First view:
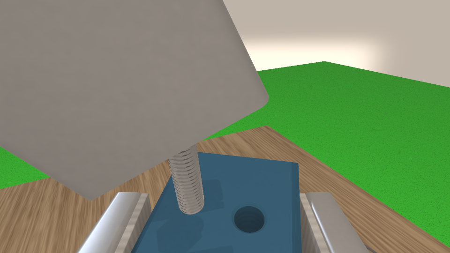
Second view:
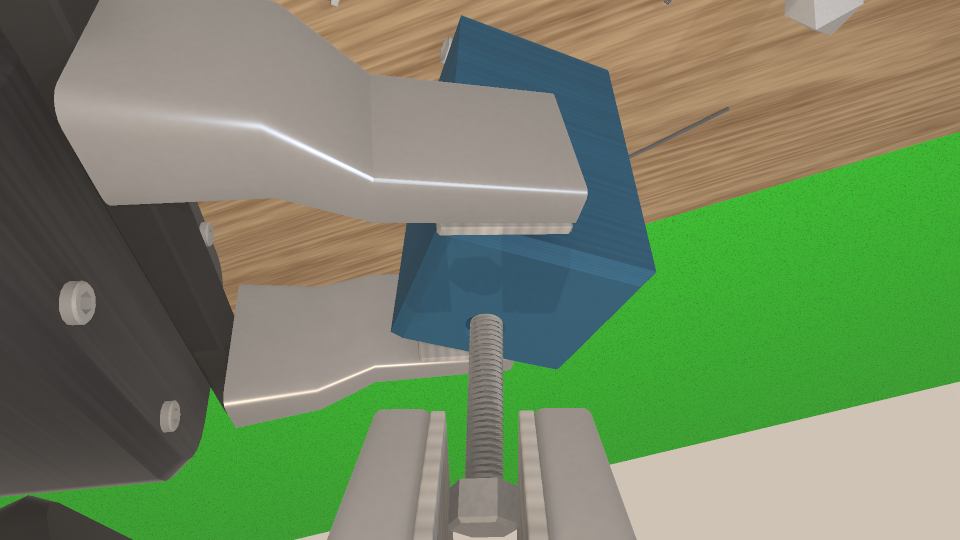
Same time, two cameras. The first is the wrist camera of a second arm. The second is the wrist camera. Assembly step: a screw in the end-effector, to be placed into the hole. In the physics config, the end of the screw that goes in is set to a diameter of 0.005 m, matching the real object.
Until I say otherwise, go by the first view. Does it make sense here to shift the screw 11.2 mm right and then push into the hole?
Yes. It's already straight, so go ahead.
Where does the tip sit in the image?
(191, 204)
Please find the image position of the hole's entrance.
(249, 217)
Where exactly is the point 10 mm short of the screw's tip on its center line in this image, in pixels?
(184, 166)
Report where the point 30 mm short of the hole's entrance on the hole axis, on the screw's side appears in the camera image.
(251, 86)
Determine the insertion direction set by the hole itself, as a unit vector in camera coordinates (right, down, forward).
[0.04, 0.82, 0.57]
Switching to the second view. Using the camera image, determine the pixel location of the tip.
(486, 322)
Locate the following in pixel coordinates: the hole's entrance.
(483, 327)
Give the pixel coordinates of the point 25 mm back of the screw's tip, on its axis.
(483, 495)
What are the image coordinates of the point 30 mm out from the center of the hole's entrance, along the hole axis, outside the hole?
(480, 510)
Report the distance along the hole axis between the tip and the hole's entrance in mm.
6.3 mm
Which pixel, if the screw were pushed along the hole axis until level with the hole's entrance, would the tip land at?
(487, 288)
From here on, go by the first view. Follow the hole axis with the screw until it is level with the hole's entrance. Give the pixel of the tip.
(195, 223)
